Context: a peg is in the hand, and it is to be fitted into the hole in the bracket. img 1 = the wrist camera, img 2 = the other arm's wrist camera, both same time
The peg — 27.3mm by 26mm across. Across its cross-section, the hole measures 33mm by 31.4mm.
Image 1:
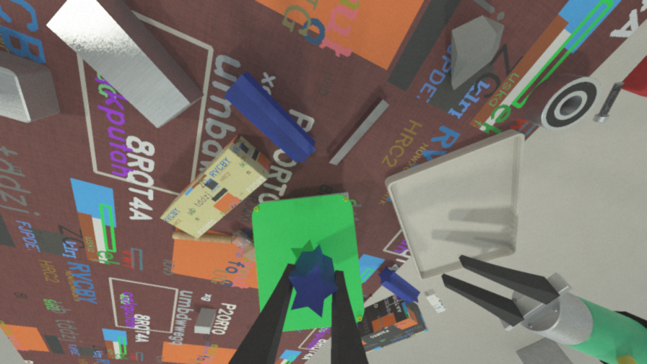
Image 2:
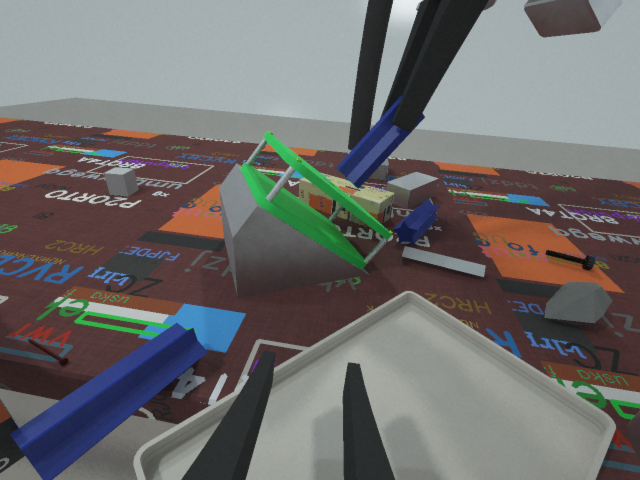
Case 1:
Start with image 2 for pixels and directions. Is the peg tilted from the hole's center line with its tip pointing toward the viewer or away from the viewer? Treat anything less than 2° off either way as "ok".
ok
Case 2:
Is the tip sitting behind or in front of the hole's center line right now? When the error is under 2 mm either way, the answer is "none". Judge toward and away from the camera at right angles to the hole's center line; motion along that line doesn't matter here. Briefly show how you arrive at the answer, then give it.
Image 2: tip at [346, 178], hole at [333, 185]
Image 1: tip at [315, 259], hole at [306, 257]
Let g be the gap along the axis, d the offset away from image 2's camera, and s the offset to the right in image 2
s ≈ 5.1 mm
In image 2 it looks 12.1 mm out along the axis: 1.0 g + 0.03 d = 12.1
In image 1 it looks 8.8 mm across the axis (right is positive): -0.99 d + 0.11 s = 8.8
Solving: g = 12.3 mm, d = -8.3 mm
Answer: In front
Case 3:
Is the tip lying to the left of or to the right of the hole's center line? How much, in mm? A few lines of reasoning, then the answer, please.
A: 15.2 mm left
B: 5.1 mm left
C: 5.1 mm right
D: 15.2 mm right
Tip at [346, 178], hole at [333, 185]
Gap along the axis ≈ 12.4 mm
Pushed straight in, it lands at [337, 189]
Its miss has a component of 5.8 px to the right
Scale that way ≈ 1.13 px/mm
Offset = 5.8 / 1.13 = 5.1 mm
Answer: C
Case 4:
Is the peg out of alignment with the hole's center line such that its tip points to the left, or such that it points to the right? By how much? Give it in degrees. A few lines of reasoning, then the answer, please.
Tip at [346, 178]
50 mm back along its center line: [387, 133]
If it were straight, that would be at [384, 130]
The difference has a component of 3.8 px to the right
At about 1.19 px/mm, that's 3.8 / 1.19 = 3.2 mm
Its rear end leans asin(3.2 / 50) = 4° that way, so its tip points to the left
Answer: 4° left
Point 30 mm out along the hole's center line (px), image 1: [303, 267]
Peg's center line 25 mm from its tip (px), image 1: [314, 266]
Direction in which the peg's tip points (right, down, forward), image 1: [0.01, 0.12, 0.99]
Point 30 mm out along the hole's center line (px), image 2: [354, 158]
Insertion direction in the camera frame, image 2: [-0.62, 0.76, 0.18]
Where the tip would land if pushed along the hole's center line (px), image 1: [316, 256]
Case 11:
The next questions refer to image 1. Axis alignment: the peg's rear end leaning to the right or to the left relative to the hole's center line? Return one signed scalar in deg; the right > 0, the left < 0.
1
